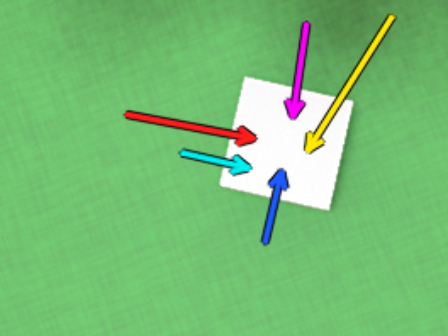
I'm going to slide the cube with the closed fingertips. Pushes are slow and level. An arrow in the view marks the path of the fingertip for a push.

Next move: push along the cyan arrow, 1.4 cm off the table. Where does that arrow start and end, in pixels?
From (182, 152) to (247, 167)

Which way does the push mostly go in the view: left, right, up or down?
right

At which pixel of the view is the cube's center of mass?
(287, 147)

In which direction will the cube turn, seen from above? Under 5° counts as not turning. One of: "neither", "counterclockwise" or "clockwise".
counterclockwise
